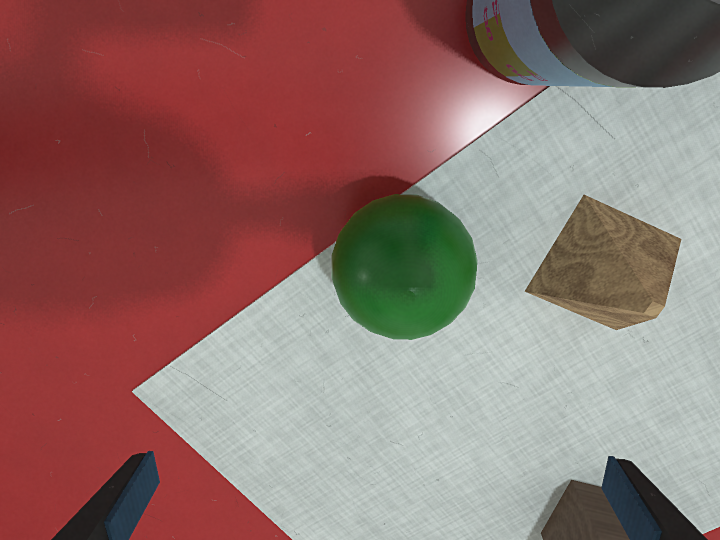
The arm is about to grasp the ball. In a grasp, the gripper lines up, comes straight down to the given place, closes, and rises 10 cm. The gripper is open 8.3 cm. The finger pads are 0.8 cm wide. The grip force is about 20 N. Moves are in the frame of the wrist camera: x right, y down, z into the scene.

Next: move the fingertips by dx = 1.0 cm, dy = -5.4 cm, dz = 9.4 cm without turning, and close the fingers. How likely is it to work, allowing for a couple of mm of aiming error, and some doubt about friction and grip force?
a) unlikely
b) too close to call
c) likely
b

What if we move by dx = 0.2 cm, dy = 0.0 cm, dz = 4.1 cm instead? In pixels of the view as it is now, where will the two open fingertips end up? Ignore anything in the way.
[226, 405] and [532, 407]
